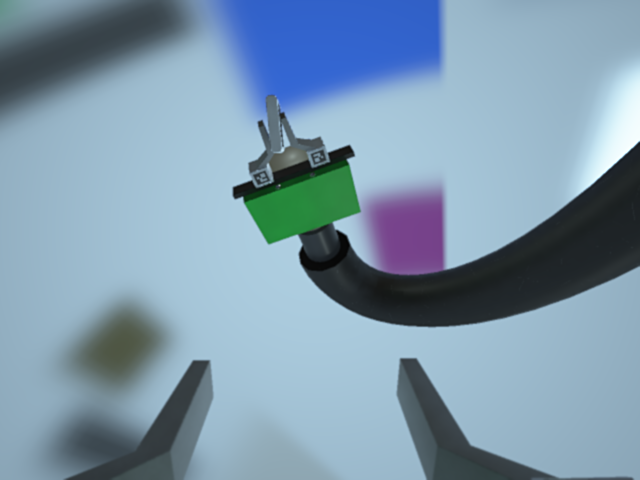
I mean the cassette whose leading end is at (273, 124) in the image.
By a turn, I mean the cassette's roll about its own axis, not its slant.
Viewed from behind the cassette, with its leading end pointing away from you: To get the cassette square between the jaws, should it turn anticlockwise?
No
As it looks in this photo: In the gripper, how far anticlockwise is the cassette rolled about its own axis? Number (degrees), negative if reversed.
-15.1
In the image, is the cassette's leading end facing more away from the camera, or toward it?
Toward
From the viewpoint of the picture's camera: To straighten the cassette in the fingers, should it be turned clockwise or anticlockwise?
Anticlockwise
